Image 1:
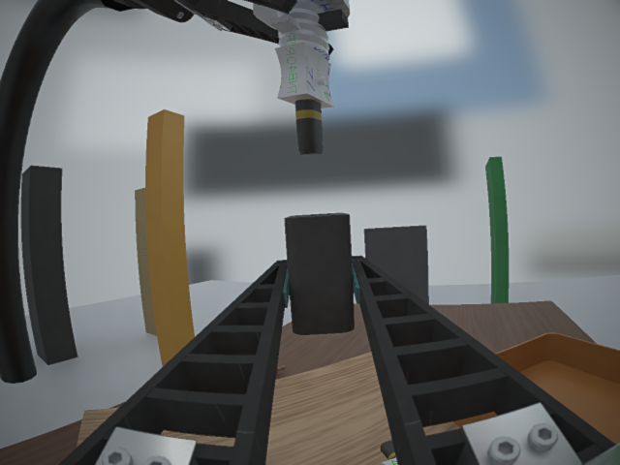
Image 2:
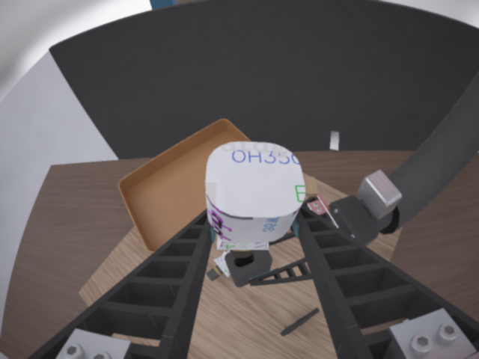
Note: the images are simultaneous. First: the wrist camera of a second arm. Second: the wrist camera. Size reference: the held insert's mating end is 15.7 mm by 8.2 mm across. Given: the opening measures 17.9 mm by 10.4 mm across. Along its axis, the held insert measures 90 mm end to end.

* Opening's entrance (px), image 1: (318, 214)
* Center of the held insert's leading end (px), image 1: (311, 154)
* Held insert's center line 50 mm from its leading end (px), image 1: (304, 43)
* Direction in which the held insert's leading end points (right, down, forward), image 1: [0.06, 0.98, 0.19]
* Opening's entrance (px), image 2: (244, 259)
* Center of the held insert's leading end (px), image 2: (240, 253)
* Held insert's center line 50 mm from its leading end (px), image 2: (246, 221)
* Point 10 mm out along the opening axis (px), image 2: (243, 256)
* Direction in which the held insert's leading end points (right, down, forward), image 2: [-0.08, 0.62, 0.78]
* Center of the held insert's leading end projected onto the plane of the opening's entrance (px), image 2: (241, 262)
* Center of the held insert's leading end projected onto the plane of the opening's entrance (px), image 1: (314, 214)
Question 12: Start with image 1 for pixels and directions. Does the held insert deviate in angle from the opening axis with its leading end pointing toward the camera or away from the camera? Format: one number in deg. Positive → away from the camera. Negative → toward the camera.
7
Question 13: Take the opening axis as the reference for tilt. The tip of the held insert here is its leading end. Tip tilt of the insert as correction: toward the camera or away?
As correction, the tip should be tilted 7° toward the camera.
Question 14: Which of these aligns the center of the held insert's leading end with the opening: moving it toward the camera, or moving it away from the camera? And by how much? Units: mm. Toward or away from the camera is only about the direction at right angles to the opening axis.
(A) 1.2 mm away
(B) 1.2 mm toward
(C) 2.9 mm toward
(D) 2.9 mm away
C
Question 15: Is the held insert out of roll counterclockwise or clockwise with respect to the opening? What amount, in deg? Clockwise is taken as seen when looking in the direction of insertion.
Clockwise, 21°
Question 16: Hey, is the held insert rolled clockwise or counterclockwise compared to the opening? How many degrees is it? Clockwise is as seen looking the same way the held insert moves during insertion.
Clockwise, 21°
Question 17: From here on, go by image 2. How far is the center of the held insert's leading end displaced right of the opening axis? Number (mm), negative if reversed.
-2.3
